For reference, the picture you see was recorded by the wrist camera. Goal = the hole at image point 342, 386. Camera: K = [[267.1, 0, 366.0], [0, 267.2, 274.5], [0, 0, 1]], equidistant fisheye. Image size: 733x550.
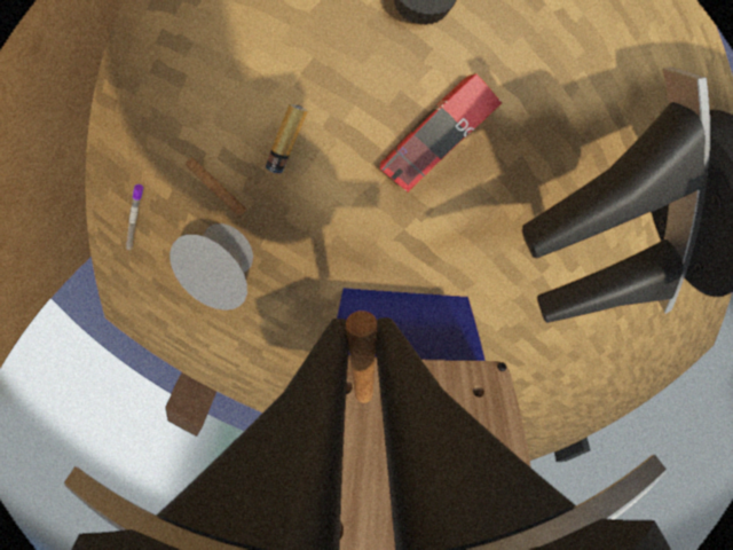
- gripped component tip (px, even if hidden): (364, 394)
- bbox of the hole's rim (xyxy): [332, 378, 352, 395]
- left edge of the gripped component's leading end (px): (356, 394)
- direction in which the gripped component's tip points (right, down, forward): [0.00, 0.69, 0.73]
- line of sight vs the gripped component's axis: 18°
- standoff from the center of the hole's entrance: 7.9 mm
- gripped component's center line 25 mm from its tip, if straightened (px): (365, 370)
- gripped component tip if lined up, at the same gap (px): (342, 380)
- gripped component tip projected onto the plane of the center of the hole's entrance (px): (363, 400)

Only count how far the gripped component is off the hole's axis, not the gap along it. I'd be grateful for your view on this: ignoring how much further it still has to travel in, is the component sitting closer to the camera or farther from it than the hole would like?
closer

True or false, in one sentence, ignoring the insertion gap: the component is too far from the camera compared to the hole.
False, it is not too far from the camera.

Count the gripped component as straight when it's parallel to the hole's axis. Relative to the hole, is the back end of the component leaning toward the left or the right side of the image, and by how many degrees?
Toward the left side, 2 degrees

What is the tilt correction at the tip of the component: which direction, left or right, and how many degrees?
Left, 2°

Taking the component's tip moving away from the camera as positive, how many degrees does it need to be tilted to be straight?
-8°

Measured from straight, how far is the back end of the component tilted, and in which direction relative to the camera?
8°, toward the camera
